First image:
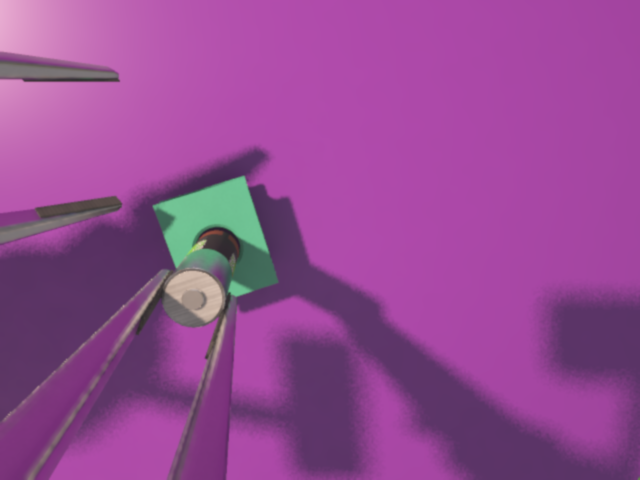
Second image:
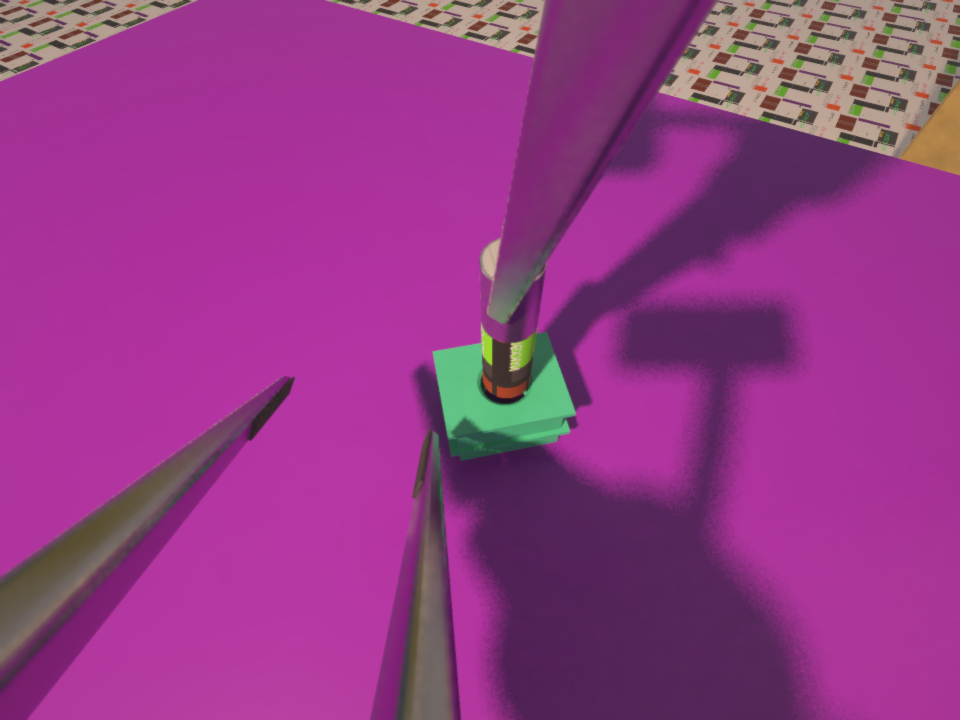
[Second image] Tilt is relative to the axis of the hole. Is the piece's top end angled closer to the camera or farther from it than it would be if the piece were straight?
It's angled closer to the camera.
